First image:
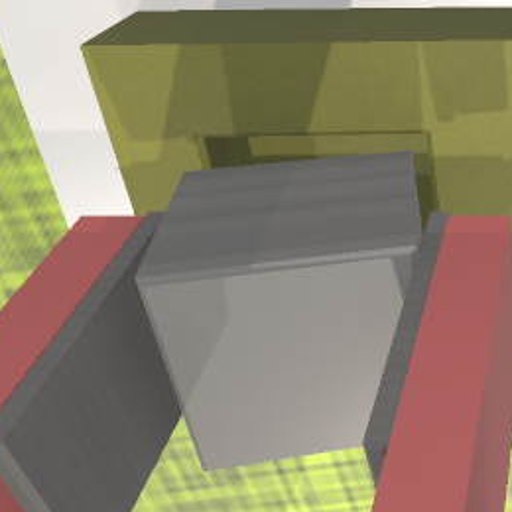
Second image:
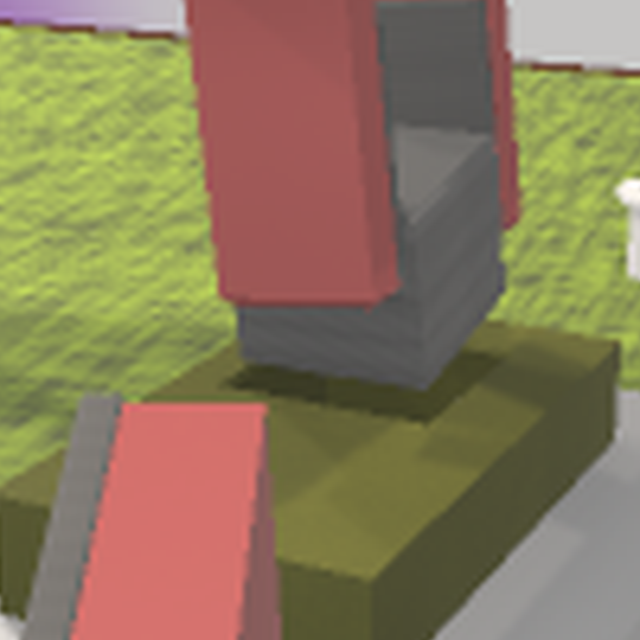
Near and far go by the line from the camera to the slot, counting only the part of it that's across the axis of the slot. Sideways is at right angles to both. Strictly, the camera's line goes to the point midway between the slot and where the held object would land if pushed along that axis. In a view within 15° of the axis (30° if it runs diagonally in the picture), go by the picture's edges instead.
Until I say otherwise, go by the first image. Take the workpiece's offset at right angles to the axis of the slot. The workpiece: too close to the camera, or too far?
Too close
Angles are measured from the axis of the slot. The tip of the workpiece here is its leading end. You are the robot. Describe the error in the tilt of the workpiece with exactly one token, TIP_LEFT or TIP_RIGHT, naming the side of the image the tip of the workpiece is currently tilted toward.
TIP_LEFT
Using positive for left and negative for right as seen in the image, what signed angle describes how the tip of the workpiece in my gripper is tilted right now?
10°
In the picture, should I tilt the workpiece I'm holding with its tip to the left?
No
